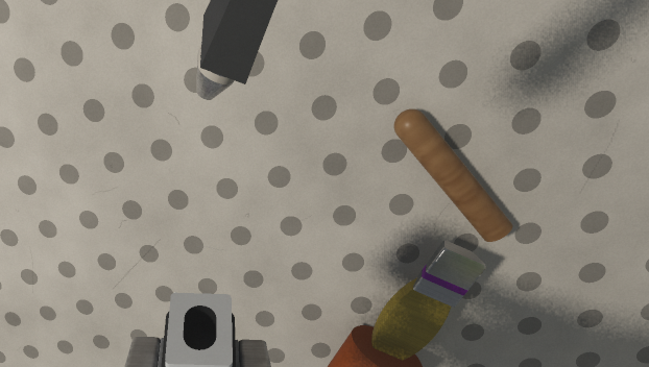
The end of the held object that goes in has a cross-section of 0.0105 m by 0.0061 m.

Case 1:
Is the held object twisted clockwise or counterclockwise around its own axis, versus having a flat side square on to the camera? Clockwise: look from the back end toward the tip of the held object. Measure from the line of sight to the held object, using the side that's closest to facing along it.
Counterclockwise
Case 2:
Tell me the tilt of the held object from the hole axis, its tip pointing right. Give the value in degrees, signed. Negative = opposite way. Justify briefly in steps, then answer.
Tip at [205, 90]
10 mm back along its center line: [228, 34]
If it were straight, that would be at [207, 27]
The difference has a component of 21.9 px right
At about 6.74 px/mm, that's 21.9 / 6.74 = 3.2 mm
Its back end leans asin(3.2 / 10) = 19° that way, so its tip points left
=> -19
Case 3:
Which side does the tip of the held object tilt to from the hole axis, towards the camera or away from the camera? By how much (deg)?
Away, 4 degrees
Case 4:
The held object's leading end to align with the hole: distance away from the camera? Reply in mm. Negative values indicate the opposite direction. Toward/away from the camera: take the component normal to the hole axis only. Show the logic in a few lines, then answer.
Tip at [205, 90], hole at [200, 326]
Gap along the axis ≈ 51.7 mm
Pushed straight in, it lands at [199, 283]
Its miss has a component of 42.9 px away from the camera
Scale that way ≈ 3.44 px/mm
Offset = 42.9 / 3.44 = 12.5 mm
=> -12.5
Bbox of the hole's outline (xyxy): [183, 305, 216, 349]
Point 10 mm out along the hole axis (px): [200, 301]
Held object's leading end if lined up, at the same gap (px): [206, 133]
